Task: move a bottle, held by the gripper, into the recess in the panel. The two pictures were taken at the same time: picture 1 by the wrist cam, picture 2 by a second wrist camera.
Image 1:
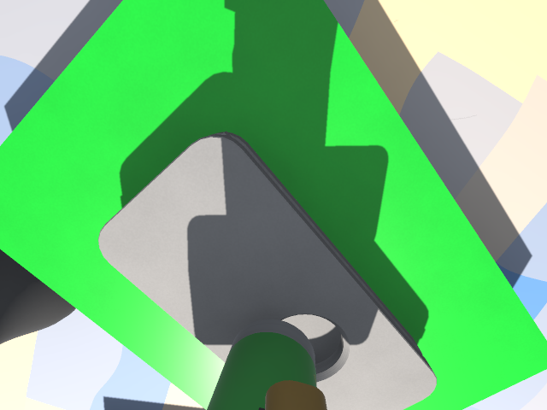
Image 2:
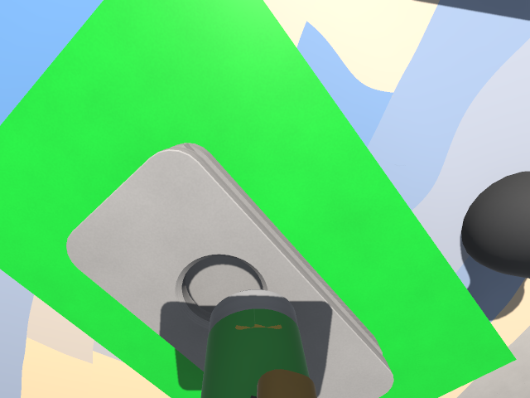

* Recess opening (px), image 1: x=304, y=350
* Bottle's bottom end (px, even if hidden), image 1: x=273, y=354
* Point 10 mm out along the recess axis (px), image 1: x=306, y=372
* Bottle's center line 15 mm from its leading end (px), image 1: x=268, y=385
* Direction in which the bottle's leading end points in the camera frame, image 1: [0.11, -0.16, 0.98]
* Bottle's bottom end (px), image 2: x=253, y=315
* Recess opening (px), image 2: x=221, y=295
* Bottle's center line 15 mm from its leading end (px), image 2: x=255, y=355
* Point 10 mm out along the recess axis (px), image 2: x=217, y=313
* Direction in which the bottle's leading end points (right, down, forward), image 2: [-0.08, -0.47, 0.88]
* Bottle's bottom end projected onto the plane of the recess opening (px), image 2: x=253, y=304
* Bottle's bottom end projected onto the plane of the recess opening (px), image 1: x=273, y=341
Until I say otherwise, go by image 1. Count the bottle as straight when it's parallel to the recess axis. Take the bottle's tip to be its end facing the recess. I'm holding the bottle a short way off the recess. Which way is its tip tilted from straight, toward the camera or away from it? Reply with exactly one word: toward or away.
away
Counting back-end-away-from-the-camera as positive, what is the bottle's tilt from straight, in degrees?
-10 degrees
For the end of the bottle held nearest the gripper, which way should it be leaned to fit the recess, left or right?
right
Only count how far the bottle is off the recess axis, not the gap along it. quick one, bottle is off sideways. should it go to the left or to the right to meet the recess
to the right
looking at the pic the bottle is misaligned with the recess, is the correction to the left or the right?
to the right
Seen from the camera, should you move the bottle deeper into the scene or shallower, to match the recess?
Deeper
